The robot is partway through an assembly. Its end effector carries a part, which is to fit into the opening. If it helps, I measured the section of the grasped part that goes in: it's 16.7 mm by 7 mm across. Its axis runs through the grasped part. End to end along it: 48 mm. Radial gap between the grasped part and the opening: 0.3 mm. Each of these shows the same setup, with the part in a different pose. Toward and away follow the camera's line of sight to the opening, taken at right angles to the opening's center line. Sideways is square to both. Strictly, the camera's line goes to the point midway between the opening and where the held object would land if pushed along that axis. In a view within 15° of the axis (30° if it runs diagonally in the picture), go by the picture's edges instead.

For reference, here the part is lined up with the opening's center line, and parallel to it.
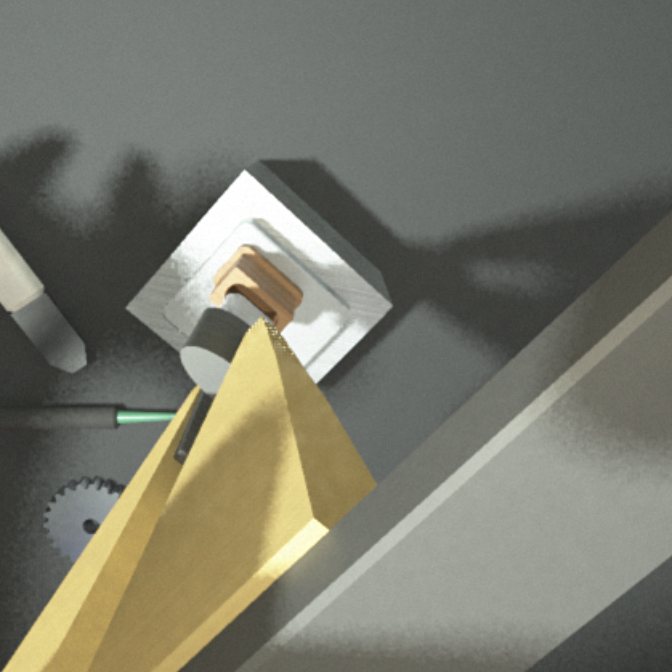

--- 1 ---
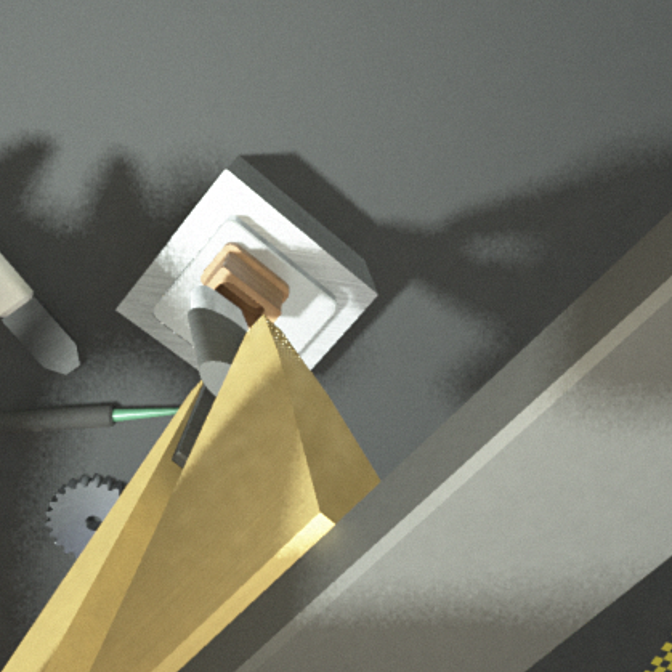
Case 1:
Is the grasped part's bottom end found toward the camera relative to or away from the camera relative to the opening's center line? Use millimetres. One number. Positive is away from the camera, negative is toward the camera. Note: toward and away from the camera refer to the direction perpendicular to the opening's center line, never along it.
-2.3
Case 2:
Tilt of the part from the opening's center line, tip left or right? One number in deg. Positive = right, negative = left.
-14

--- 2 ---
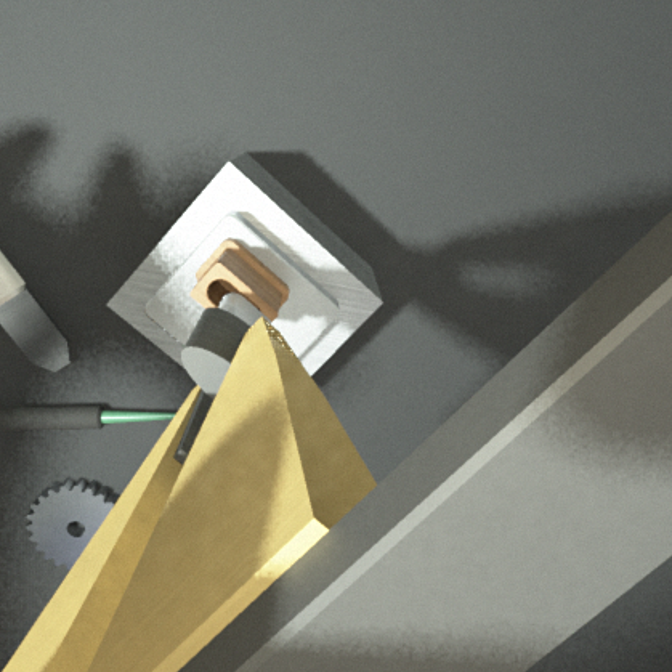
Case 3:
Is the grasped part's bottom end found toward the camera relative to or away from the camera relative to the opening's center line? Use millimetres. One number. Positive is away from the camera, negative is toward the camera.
1.5
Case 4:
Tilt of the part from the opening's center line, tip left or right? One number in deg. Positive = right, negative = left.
0

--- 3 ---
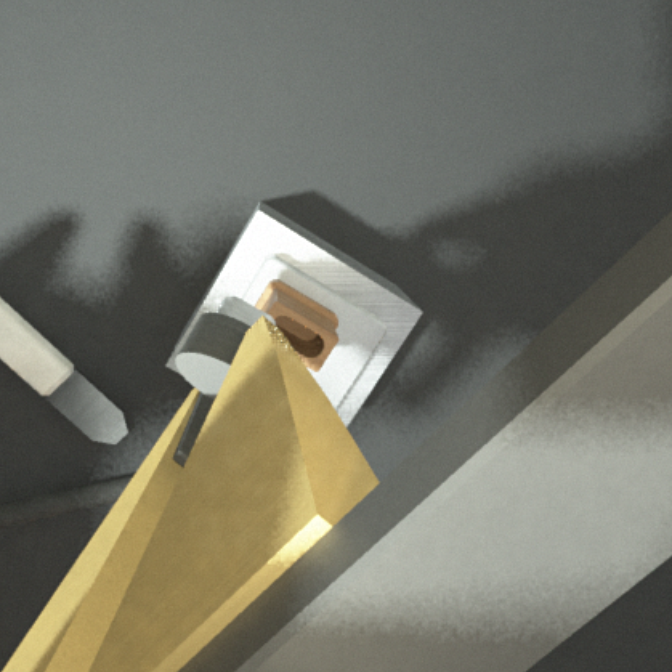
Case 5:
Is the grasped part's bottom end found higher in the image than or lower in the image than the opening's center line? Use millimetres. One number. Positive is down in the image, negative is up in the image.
-8.8
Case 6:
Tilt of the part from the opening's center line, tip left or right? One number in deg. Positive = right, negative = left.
4

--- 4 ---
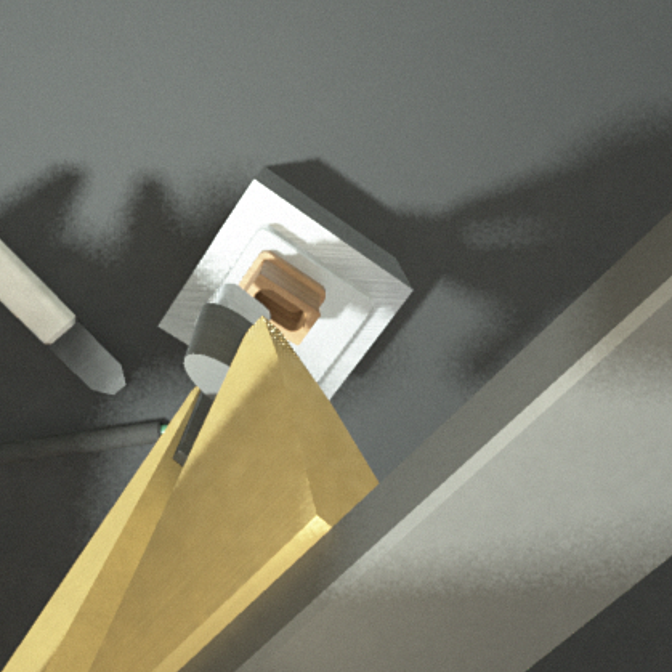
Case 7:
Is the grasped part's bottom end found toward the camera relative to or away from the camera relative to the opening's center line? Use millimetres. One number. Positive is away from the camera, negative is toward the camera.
-4.2
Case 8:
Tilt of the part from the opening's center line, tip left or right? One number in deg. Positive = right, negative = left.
-2

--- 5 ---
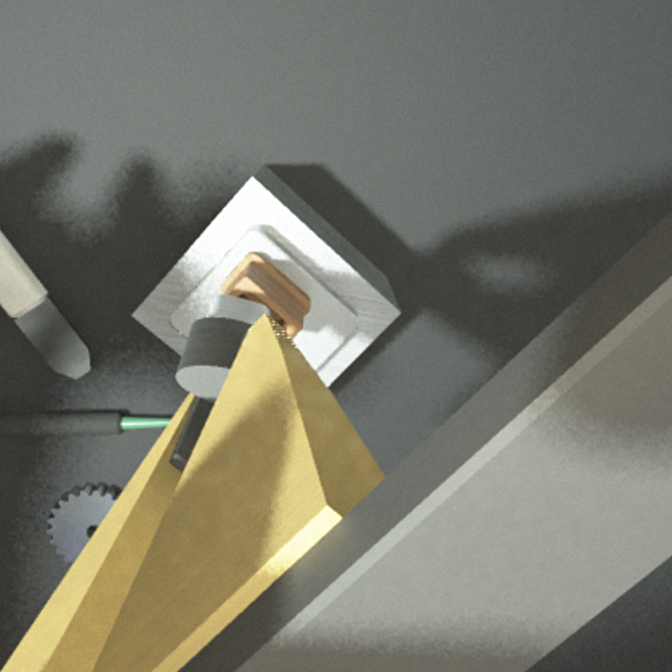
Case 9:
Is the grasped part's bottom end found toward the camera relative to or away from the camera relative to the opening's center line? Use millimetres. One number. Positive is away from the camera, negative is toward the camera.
-2.1
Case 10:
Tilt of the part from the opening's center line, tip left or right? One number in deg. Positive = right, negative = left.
-4

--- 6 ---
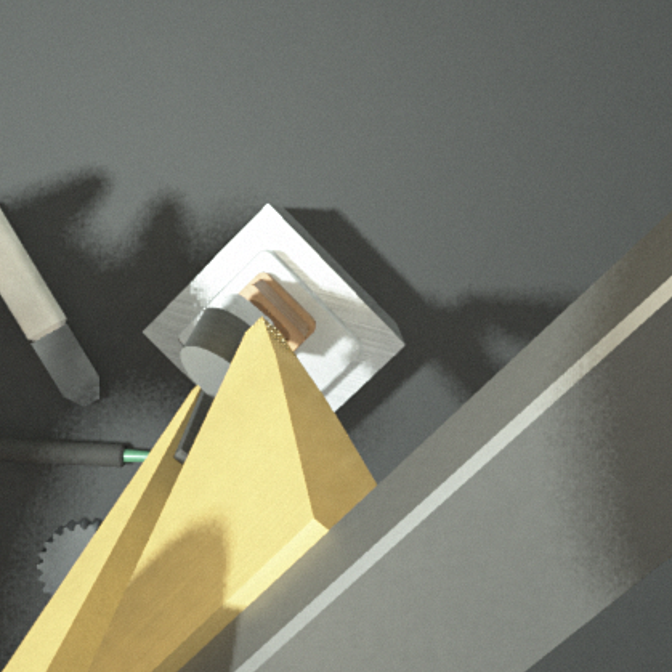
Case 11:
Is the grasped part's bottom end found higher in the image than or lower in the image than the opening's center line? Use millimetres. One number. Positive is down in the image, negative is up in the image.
-4.3
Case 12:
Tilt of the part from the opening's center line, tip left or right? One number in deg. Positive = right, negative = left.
-3

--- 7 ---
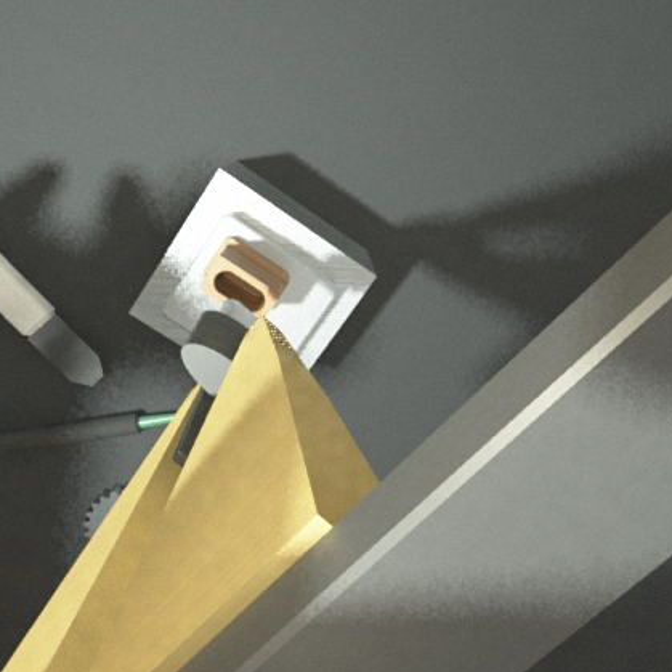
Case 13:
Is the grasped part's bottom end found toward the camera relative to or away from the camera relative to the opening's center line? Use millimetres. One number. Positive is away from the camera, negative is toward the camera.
1.2
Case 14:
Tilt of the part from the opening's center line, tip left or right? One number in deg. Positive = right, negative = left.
0
